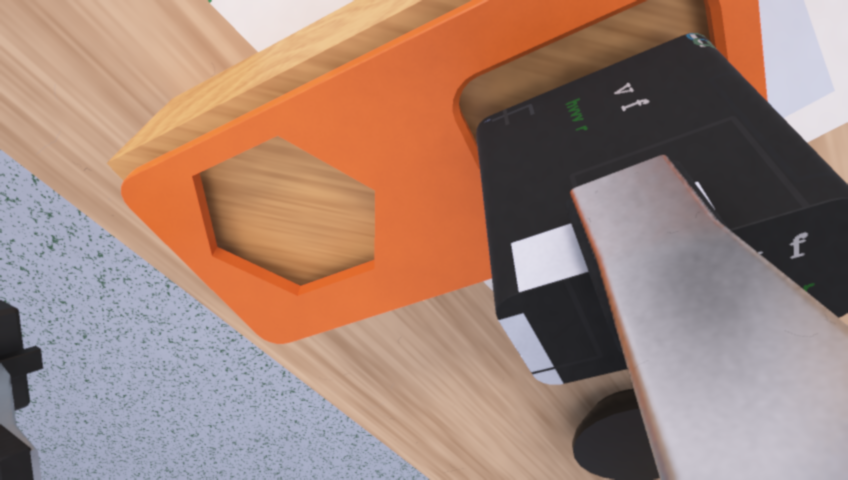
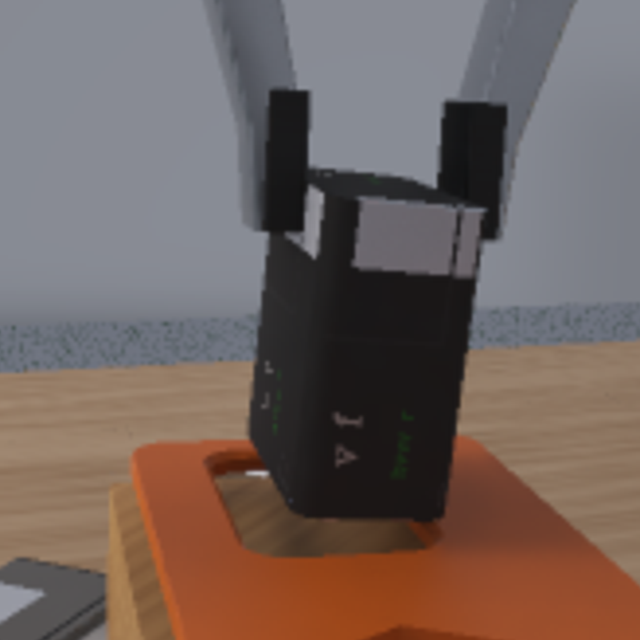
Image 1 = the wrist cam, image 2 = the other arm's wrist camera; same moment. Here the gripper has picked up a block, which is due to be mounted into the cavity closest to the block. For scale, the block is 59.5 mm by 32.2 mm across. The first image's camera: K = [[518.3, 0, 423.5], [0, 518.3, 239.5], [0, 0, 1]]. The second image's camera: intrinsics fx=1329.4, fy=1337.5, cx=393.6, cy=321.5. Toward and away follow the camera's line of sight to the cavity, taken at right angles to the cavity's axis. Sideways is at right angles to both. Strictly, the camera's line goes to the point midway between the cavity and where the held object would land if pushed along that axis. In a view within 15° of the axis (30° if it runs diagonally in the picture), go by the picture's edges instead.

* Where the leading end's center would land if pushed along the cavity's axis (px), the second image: (337, 495)
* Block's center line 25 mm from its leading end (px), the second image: (352, 359)
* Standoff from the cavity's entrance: 5.2 mm
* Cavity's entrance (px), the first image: (588, 104)
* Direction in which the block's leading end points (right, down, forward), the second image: [-0.13, 0.97, 0.19]
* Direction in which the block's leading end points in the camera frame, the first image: [0.02, -0.68, 0.73]
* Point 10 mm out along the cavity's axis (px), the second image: (317, 450)
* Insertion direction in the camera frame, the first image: [0.04, -0.63, 0.78]
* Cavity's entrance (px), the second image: (315, 495)
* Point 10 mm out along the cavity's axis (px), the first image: (596, 121)
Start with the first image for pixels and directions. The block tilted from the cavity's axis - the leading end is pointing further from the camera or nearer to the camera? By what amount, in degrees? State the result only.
Nearer, 4.3°
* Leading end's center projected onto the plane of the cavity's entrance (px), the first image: (591, 120)
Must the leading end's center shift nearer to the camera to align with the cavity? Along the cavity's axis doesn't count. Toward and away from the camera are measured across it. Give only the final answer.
Yes
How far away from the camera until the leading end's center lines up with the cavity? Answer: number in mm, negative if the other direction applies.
-4.7
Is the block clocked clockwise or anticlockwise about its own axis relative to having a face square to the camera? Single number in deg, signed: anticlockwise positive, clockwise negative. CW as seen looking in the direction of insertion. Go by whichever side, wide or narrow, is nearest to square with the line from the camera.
-4.9
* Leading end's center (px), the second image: (338, 472)
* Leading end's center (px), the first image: (595, 128)
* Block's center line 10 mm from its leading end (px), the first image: (604, 149)
